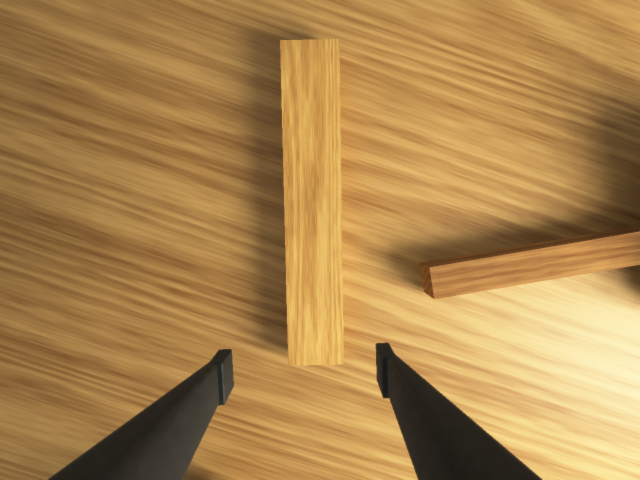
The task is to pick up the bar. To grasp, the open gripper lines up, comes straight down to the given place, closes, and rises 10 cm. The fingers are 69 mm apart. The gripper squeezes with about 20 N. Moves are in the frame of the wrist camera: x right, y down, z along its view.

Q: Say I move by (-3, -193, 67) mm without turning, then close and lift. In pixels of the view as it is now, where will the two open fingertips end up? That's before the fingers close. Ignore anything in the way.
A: (255, 50) and (355, 46)

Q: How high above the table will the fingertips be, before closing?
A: 4 mm

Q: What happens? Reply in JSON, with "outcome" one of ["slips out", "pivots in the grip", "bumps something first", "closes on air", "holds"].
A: {"outcome": "holds"}

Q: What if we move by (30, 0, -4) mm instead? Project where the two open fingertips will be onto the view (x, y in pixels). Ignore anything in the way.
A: (295, 371) and (442, 365)

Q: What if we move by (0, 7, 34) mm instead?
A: (248, 357) and (366, 352)

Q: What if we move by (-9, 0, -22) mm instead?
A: (196, 388) and (362, 382)

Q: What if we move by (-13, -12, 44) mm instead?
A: (232, 319) and (343, 315)

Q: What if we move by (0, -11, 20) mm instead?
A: (243, 333) and (369, 328)

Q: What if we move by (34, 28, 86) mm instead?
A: (309, 359) and (401, 356)

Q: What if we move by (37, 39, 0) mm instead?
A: (310, 448) and (452, 442)

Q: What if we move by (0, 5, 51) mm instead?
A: (254, 344) and (362, 339)
